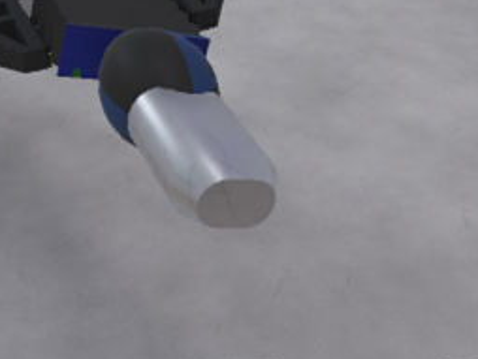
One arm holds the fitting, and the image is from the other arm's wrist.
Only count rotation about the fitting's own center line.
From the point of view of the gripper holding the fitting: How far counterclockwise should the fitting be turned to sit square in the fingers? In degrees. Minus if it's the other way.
-19
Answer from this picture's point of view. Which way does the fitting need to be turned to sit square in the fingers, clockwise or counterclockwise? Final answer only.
Counterclockwise
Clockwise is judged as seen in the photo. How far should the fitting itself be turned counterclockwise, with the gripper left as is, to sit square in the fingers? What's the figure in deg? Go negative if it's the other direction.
+19
